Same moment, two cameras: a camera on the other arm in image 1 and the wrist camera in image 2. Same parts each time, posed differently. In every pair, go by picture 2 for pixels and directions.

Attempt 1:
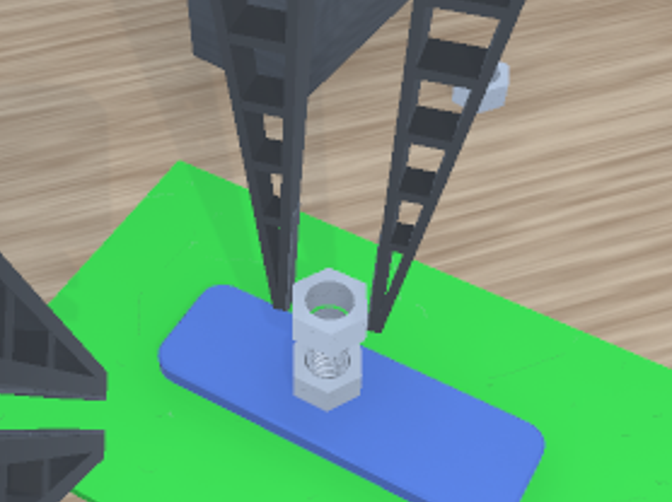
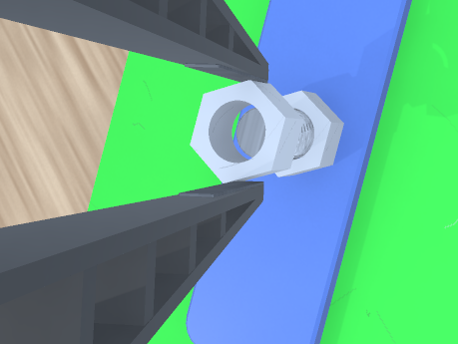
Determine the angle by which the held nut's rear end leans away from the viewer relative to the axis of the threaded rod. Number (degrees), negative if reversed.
0
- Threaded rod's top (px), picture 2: (259, 132)
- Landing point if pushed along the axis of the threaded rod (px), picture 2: (258, 132)

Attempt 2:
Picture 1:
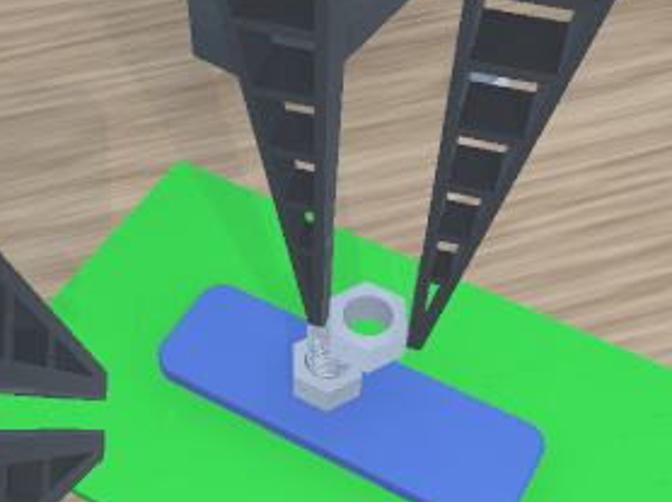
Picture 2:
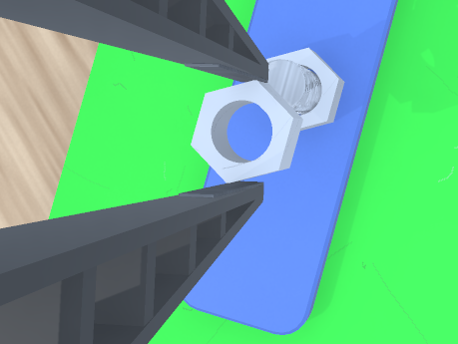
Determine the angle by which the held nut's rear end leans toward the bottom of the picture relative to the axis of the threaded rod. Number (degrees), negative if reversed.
0
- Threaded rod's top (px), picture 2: (280, 84)
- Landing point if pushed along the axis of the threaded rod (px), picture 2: (259, 132)
